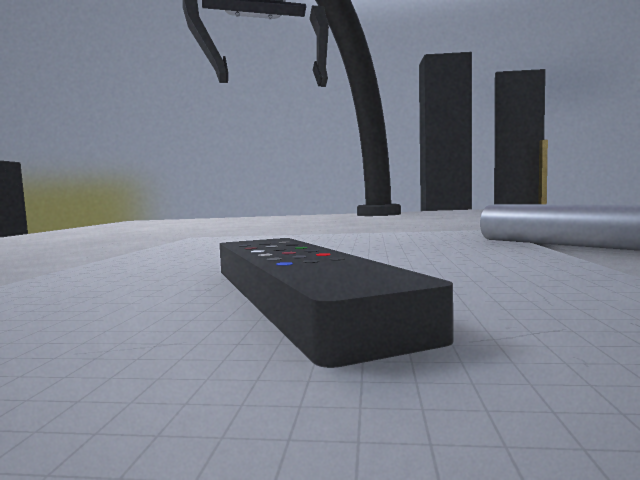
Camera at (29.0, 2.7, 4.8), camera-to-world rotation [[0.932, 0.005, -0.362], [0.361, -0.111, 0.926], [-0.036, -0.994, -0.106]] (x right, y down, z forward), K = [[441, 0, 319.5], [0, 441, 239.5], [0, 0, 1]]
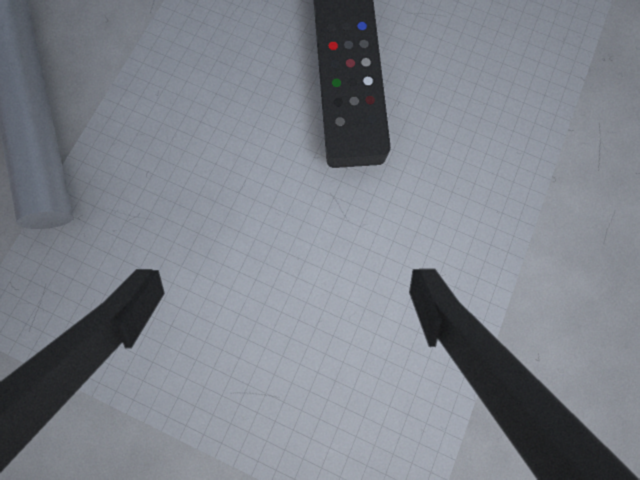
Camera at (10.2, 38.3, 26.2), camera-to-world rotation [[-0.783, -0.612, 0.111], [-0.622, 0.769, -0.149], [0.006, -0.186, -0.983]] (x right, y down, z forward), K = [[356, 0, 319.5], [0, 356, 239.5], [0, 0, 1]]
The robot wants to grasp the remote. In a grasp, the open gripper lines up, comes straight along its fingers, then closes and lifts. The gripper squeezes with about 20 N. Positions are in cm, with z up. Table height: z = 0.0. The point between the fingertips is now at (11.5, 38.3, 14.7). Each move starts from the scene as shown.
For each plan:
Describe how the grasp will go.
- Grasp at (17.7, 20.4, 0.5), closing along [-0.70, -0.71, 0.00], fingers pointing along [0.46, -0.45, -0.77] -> A finger hits the remote on the way in.
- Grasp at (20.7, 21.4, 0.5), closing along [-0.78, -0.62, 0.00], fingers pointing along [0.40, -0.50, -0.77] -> It's held firmly, and lifts cleanly.
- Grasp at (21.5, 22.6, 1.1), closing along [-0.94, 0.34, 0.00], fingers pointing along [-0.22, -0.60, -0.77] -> A finger hits the remote on the way in.
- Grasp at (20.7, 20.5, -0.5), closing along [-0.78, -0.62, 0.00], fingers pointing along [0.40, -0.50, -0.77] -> A finger hits the table on the way in.
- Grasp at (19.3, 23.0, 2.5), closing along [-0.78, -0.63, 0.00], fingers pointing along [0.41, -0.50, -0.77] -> The fingers miss it, and close on air.
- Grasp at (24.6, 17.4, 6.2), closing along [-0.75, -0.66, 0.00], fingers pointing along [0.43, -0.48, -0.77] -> The fingers miss it, and close on air.
